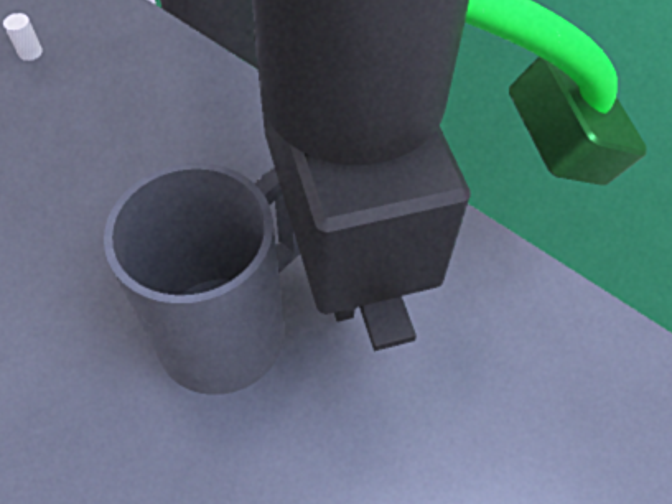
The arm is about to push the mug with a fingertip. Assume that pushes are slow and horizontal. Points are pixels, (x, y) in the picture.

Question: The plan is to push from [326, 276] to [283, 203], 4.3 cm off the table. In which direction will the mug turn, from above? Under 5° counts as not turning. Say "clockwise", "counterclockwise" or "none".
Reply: counterclockwise
